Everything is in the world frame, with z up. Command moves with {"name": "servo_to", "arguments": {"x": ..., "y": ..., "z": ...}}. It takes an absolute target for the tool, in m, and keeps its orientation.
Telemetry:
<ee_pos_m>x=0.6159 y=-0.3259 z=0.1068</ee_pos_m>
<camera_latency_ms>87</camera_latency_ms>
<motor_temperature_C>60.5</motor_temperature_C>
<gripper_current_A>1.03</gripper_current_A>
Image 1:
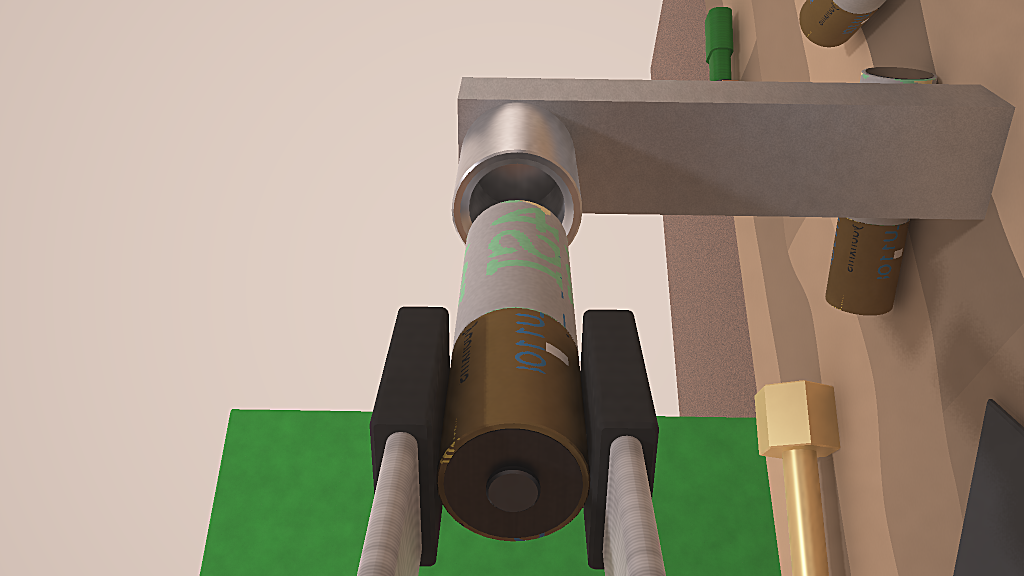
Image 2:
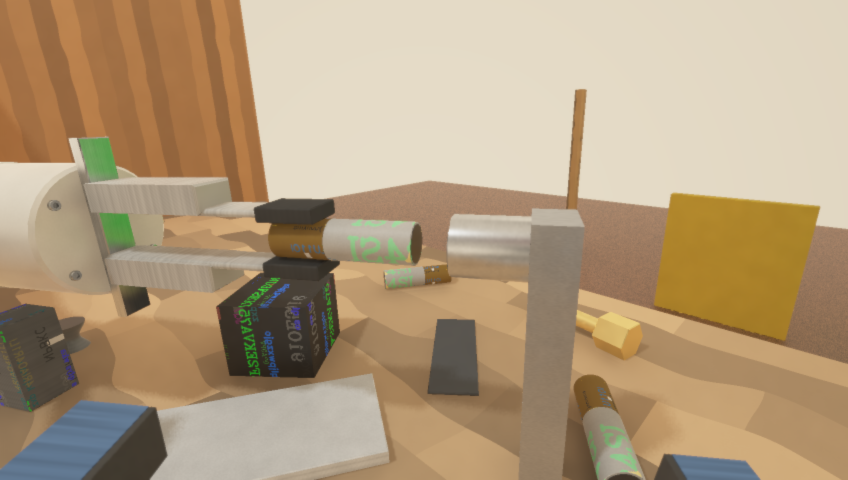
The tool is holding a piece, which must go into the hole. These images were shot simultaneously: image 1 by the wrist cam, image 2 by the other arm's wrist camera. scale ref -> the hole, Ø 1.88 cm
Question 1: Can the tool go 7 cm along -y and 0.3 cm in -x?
{"name": "servo_to", "arguments": {"x": 0.6129, "y": -0.3959, "z": 0.1068}}
